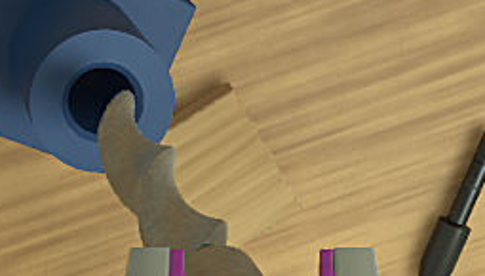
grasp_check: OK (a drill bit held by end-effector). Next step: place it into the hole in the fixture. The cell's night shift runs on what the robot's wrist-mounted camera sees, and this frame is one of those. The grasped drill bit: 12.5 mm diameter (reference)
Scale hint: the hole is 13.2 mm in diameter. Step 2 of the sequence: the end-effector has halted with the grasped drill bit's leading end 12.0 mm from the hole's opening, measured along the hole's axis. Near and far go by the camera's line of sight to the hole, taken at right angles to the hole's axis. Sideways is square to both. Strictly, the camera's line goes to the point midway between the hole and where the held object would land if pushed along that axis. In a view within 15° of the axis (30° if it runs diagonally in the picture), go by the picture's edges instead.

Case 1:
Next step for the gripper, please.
It's lined up and straight, so guide it straight in.

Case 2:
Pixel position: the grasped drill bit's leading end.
(115, 121)

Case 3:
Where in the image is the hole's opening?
(103, 103)

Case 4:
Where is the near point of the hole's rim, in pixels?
(86, 74)

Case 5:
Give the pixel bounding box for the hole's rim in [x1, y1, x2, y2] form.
[68, 69, 137, 136]

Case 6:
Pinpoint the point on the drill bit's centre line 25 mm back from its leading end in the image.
(144, 169)

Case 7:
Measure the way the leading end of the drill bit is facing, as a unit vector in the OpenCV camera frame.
[-0.28, -0.48, 0.83]

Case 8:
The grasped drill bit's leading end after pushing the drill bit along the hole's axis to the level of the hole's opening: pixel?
(104, 101)

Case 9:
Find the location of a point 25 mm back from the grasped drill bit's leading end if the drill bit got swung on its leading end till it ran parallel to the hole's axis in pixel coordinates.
(144, 169)
